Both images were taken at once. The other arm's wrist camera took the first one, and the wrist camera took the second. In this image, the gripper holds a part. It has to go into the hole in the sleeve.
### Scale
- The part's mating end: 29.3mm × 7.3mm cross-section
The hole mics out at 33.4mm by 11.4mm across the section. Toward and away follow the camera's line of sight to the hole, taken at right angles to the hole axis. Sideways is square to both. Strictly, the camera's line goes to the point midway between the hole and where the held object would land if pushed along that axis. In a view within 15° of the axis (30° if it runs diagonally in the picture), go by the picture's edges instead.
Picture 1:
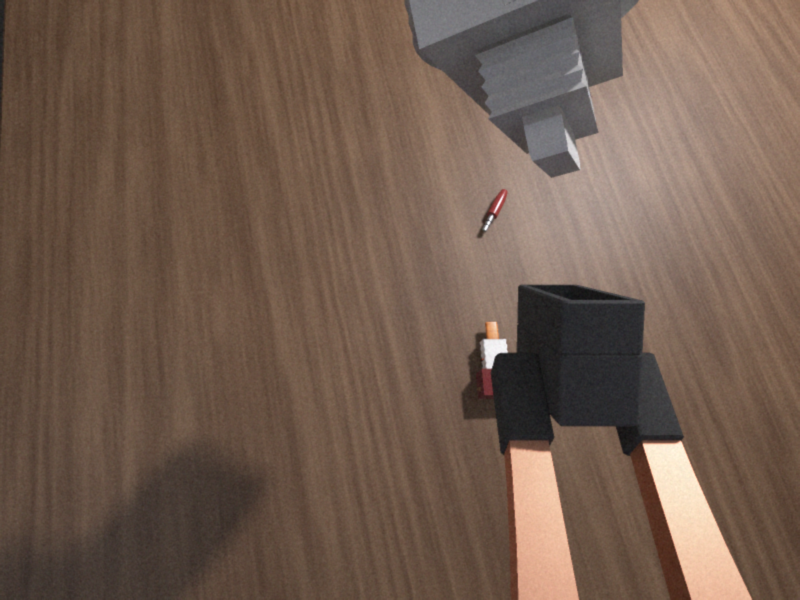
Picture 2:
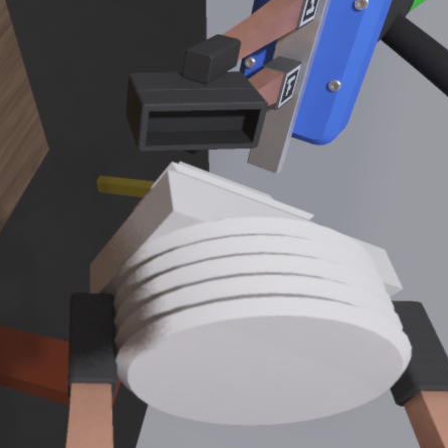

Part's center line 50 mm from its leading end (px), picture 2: [259, 369]
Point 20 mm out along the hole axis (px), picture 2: [223, 162]
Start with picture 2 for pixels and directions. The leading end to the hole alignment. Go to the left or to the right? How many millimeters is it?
Right, 4.1 mm
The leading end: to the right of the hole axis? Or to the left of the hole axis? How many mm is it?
Left, 4.1 mm
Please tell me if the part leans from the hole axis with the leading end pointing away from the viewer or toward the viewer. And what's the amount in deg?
Toward, 7 deg
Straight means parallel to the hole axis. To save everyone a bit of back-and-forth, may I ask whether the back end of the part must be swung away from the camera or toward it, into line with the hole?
Toward
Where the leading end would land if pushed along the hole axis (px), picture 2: [190, 136]
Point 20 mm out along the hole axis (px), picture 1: [575, 198]
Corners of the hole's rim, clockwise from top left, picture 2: [149, 111], [261, 108], [252, 143], [145, 146]
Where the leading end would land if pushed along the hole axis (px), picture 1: [554, 290]
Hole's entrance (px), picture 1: [571, 291]
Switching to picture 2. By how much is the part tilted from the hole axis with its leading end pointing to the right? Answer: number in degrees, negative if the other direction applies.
11
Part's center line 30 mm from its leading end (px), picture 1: [531, 31]
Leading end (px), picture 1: [558, 166]
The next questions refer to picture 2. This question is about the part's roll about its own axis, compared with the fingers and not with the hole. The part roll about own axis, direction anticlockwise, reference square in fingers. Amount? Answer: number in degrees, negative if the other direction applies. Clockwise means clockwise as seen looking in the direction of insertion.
-23
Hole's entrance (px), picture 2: [202, 127]
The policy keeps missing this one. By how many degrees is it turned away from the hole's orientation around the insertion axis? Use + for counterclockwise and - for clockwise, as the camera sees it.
-23°
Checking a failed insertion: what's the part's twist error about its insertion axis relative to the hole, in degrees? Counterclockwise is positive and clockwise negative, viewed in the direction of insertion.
-23°
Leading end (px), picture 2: [218, 187]
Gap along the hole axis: 27.3 mm
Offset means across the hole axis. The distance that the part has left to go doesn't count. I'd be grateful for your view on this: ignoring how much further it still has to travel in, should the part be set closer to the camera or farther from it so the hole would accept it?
closer
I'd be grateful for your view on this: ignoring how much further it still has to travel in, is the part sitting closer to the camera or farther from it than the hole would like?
farther
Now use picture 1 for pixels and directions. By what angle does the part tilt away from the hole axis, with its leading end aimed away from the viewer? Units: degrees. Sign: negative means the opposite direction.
-2
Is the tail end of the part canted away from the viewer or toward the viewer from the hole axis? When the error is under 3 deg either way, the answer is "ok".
ok
